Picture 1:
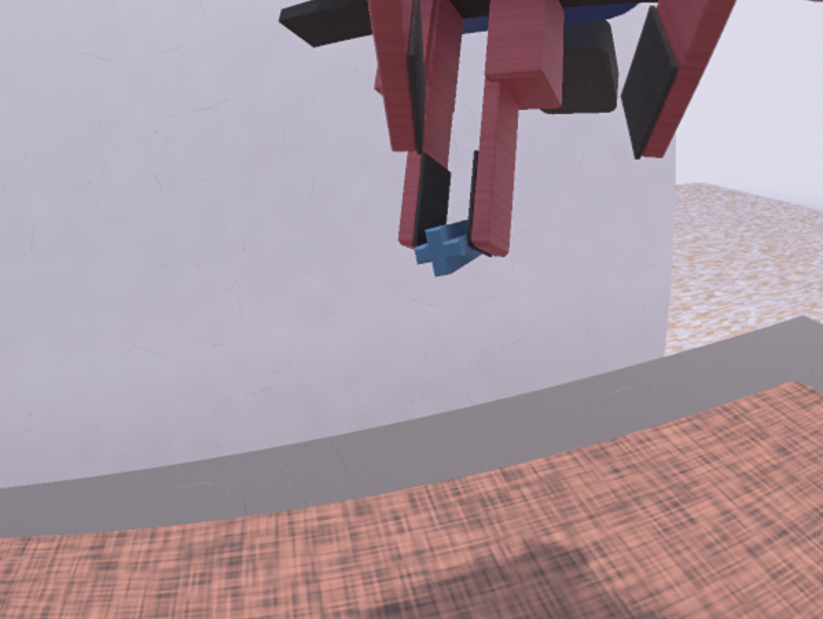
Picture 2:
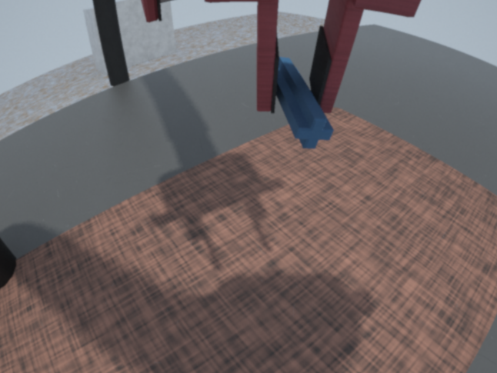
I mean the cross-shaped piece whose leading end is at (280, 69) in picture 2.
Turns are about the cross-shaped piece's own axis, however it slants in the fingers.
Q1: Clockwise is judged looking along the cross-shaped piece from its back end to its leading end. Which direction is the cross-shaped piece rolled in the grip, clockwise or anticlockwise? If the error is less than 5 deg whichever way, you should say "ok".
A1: Clockwise
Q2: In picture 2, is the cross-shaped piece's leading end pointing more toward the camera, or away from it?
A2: Away
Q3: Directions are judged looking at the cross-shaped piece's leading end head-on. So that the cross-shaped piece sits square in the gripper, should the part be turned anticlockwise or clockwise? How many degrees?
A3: Clockwise, 10 deg
